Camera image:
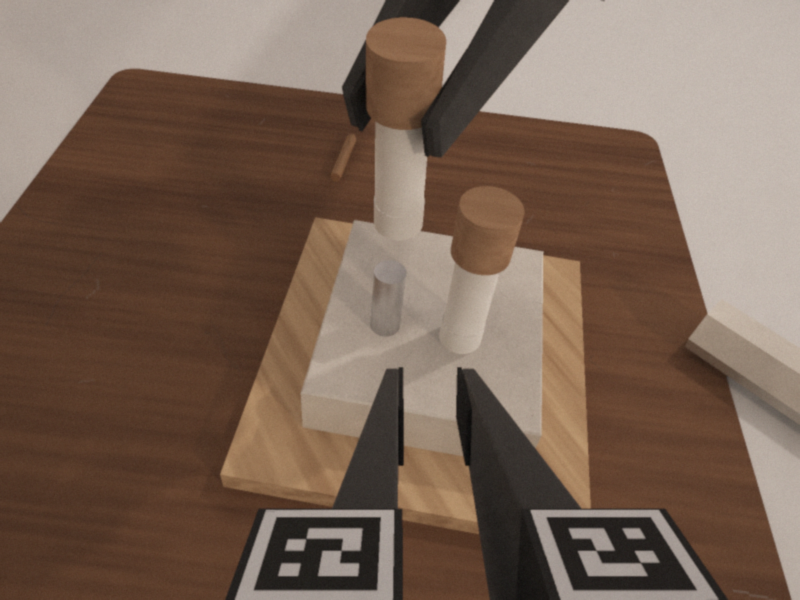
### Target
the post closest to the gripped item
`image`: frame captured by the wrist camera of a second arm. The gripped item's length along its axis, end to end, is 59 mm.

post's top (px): (390, 271)
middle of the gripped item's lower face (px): (398, 223)
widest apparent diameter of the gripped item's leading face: 49 px
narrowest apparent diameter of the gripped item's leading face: 35 px
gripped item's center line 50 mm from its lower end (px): (404, 73)
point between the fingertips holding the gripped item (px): (389, 126)
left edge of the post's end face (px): (374, 270)
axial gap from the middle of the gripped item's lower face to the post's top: 18.5 mm
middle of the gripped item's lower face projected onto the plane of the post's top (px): (393, 266)

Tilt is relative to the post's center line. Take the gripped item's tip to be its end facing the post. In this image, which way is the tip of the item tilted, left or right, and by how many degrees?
Right, 3 degrees

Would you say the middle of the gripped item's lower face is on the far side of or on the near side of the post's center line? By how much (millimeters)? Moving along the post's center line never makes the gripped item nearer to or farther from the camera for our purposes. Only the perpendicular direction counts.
far side, 2.4 mm

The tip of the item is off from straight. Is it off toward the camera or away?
away

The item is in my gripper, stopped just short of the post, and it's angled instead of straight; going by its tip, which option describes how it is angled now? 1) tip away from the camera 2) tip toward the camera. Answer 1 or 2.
1
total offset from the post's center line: 2.6 mm
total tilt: 5°
